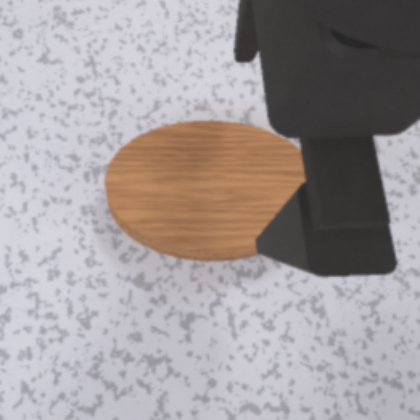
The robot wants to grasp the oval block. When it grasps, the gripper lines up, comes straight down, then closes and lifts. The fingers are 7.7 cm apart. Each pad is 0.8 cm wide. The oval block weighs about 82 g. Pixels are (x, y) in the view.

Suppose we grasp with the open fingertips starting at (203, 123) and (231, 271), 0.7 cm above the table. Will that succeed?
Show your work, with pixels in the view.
Way in: clear.
The fingers overlap it by 2.0 cm from their tips.
Width at the pads: 6.4 cm
Once gripped, the pads press on it head-on.
Weight: about 82 g
Center of mass: (210, 191), 0.4 cm horizontally from the middle of where it's gripped
The pads can hold that.
Answer: Yes
